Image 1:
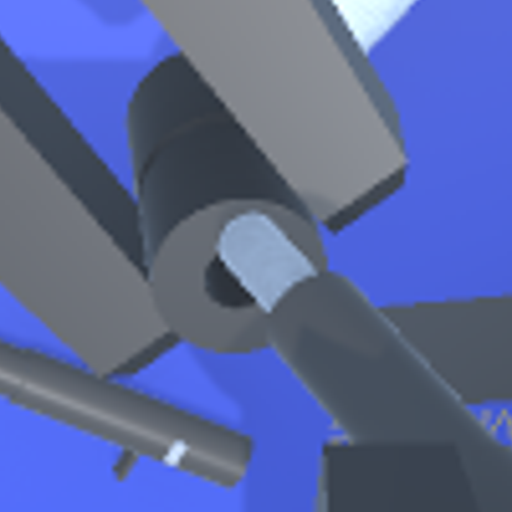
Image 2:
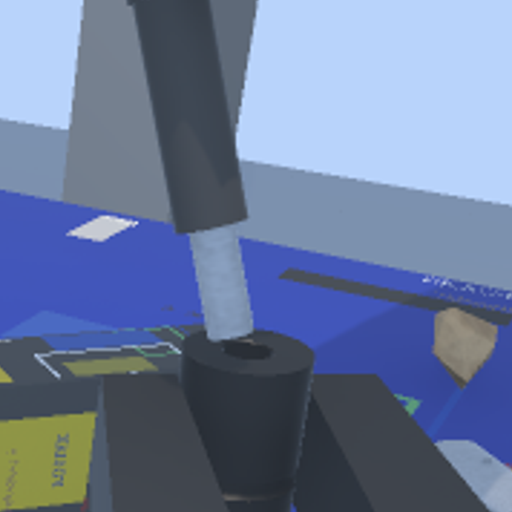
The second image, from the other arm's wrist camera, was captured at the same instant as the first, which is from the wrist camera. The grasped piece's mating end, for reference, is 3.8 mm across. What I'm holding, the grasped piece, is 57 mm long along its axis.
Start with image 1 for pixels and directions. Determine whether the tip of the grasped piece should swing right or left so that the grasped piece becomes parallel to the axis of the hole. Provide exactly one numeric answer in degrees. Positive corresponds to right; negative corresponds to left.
18
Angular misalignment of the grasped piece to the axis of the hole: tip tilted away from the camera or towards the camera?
Towards
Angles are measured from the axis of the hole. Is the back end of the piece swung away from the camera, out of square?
Yes
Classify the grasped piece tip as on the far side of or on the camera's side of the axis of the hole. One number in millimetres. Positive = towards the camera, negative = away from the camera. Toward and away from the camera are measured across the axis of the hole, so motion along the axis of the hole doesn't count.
4.2
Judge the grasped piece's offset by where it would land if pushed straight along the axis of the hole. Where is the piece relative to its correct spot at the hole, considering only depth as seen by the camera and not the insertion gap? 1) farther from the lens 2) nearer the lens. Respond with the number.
2
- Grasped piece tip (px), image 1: (245, 239)
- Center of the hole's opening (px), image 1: (239, 278)
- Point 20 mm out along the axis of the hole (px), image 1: (277, 456)
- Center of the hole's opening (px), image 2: (247, 350)
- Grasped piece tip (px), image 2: (231, 334)
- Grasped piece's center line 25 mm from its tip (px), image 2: (175, 29)
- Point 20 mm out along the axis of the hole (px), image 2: (278, 116)
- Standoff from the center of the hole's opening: 2.7 mm
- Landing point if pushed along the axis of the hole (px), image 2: (227, 365)
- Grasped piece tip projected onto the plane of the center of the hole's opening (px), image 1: (240, 217)
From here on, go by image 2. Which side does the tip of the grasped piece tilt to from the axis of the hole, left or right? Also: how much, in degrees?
Right, 17°
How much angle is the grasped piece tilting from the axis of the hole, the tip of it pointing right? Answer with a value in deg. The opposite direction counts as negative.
17
